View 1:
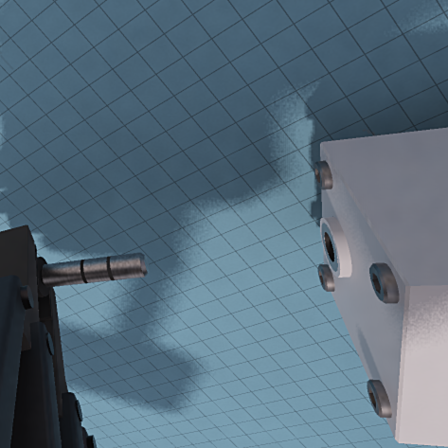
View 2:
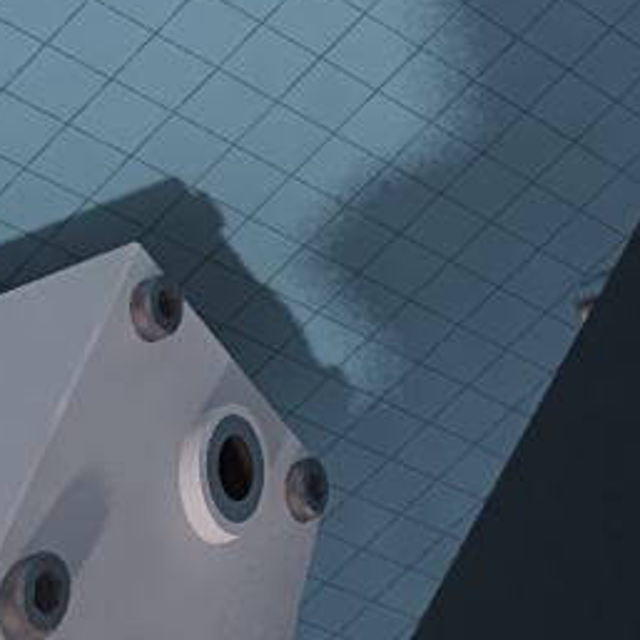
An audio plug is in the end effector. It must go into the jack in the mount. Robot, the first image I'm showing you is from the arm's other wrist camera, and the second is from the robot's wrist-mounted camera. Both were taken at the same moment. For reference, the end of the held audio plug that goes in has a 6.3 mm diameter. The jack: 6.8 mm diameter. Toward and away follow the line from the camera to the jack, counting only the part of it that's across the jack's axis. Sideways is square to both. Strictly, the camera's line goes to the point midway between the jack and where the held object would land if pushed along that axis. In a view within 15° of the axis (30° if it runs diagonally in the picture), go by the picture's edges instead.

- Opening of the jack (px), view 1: (329, 246)
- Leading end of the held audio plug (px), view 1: (146, 264)
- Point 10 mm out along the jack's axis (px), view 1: (281, 249)
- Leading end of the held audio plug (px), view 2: (584, 314)
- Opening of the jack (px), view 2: (235, 467)
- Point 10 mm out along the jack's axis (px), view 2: (321, 432)
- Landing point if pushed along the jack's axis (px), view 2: (223, 462)
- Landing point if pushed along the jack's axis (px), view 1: (330, 256)
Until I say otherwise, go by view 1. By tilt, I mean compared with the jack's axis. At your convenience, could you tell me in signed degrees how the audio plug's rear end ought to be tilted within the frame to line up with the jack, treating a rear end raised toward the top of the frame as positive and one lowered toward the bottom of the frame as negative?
+4°
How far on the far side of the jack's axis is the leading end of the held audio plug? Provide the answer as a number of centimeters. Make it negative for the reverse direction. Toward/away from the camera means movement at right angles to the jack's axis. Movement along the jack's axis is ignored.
+0.10
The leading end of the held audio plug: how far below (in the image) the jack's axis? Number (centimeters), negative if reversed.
+0.21
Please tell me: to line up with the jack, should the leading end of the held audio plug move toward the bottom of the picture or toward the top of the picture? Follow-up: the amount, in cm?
Up, 0.21 cm
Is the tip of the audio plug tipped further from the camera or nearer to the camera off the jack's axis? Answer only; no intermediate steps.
Nearer
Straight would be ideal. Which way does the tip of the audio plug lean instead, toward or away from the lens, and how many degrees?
Toward the lens, 5°
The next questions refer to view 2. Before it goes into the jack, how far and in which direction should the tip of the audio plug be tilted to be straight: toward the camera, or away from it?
4° toward the camera
